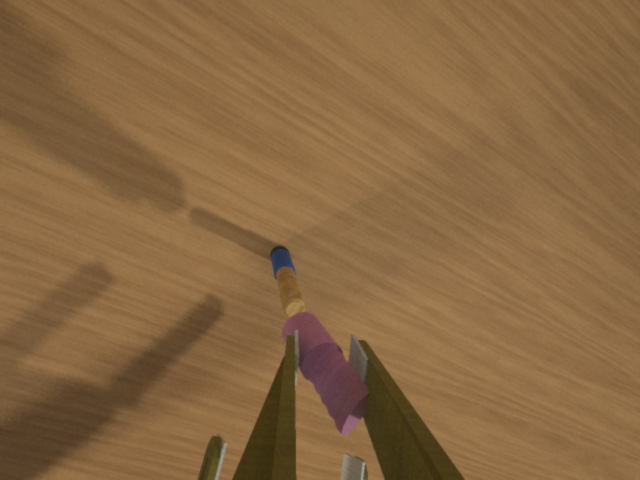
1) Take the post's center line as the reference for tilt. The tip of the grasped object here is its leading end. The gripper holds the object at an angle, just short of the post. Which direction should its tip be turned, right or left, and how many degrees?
Right, 11 degrees
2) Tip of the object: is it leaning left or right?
Left.
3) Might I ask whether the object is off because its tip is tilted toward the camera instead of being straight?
Yes
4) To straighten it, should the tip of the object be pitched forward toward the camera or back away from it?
The tip should be pitched back away from the camera.
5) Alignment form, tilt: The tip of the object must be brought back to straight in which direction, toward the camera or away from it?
The tip must be brought back 4° away from the camera.
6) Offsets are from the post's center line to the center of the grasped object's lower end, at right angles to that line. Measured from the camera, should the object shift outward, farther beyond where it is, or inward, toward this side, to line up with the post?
Outward
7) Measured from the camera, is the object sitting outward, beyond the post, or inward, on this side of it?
Inward
